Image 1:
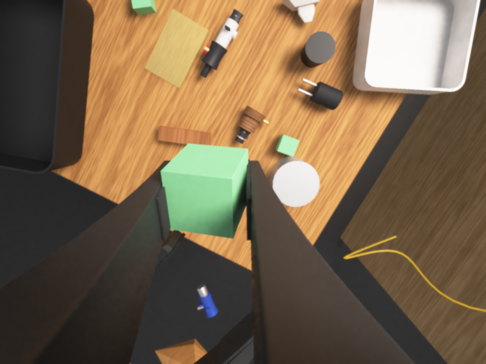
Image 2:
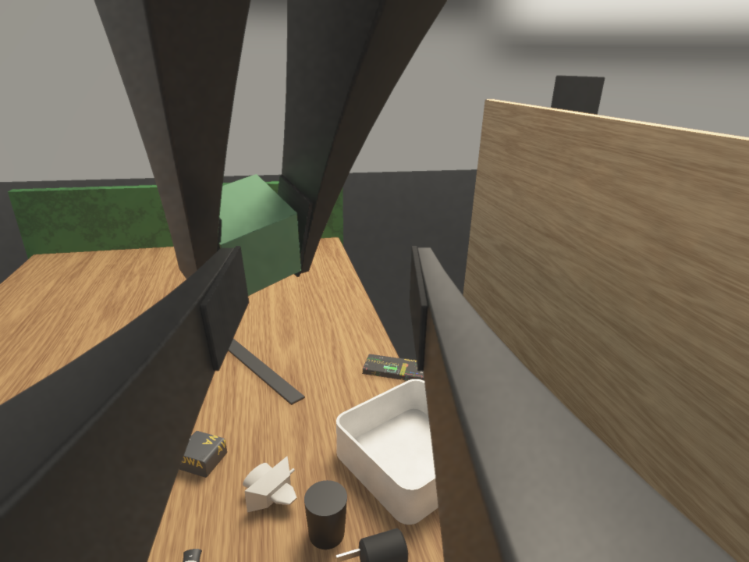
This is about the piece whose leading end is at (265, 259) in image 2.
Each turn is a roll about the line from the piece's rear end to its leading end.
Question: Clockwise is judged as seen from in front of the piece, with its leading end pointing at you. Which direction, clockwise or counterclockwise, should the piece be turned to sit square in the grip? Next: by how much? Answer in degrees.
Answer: 12.7° clockwise
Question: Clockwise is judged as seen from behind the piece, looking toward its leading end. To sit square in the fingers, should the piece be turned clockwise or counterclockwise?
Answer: Counterclockwise
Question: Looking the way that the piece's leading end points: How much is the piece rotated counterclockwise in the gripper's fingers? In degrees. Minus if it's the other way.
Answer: -12.7
